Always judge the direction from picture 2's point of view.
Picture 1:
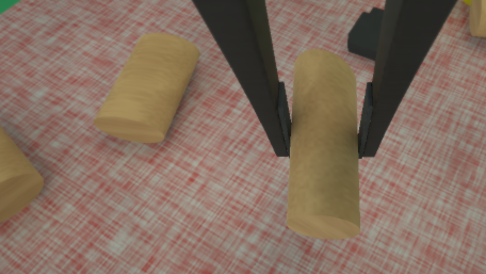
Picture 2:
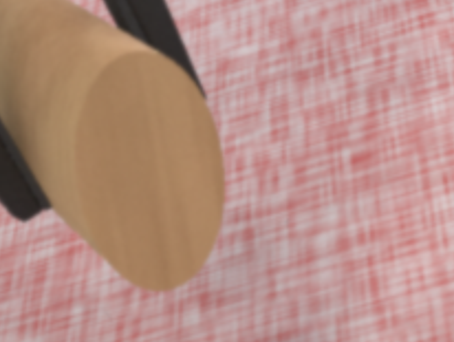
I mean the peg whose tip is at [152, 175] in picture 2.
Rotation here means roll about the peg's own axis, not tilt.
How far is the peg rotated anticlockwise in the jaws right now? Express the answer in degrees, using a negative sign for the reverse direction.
-18
